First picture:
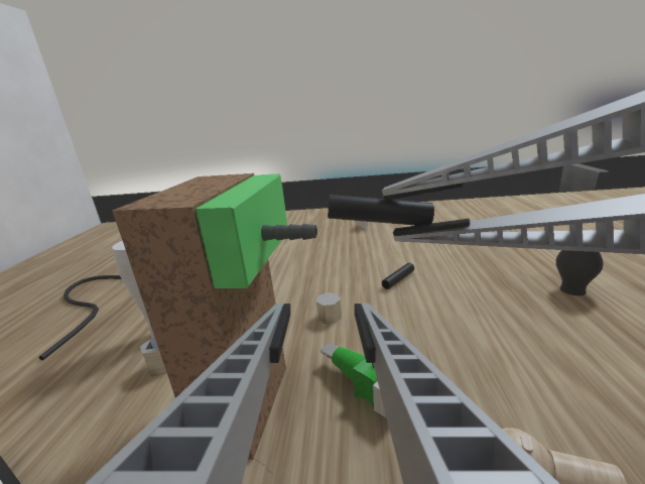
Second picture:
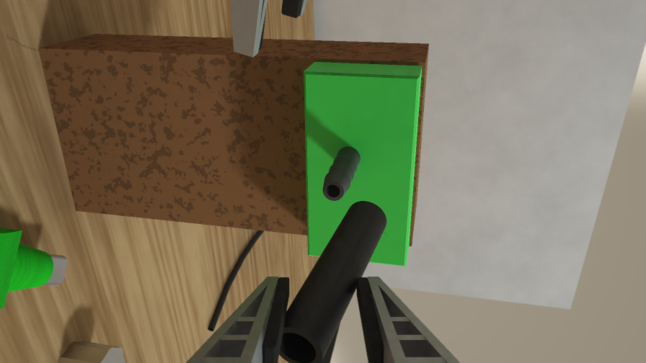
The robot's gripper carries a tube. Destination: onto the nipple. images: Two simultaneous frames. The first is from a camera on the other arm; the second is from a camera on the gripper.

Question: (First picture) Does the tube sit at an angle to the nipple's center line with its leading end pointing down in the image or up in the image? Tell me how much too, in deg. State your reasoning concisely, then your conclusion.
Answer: Leading end at (328, 206)
30 mm back along its center line: (392, 211)
If it were straight, that would be at (393, 203)
The difference has a component of 7.5 px down in the image
At about 2.18 px/mm, that's 7.5 / 2.18 = 3.4 mm
Its tail end leans asin(3.4 / 30) = 7° that way, so its leading end points up in the image
Answer: up, 7°

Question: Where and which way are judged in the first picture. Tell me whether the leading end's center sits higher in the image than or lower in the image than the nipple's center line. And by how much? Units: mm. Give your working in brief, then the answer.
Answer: Leading end at (328, 206), nipple at (316, 231)
Gap along the axis ≈ 6.2 mm
Pushed straight on, it lands at (315, 207)
Its miss has a component of 24.4 px up in the image
Scale that way ≈ 2.12 px/mm
Offset = 24.4 / 2.12 = 11.5 mm
Answer: higher, 11.5 mm

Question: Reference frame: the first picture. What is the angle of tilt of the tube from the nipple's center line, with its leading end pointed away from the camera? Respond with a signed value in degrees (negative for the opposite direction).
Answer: -9

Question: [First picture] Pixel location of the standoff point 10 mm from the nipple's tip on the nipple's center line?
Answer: (337, 230)

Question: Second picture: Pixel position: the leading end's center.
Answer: (367, 217)

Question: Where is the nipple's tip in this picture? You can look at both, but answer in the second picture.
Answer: (333, 191)

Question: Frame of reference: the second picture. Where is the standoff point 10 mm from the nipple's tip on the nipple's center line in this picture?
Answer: (325, 206)

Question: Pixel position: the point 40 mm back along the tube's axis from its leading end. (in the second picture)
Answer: (311, 320)

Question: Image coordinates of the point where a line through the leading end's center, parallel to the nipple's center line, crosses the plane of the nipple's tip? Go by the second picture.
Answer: (370, 207)

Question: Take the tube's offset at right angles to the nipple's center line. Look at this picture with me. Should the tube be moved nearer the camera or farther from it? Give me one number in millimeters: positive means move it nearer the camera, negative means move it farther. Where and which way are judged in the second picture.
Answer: +0.8 mm

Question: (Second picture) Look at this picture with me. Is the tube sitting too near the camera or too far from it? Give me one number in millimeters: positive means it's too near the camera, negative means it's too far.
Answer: -0.8 mm
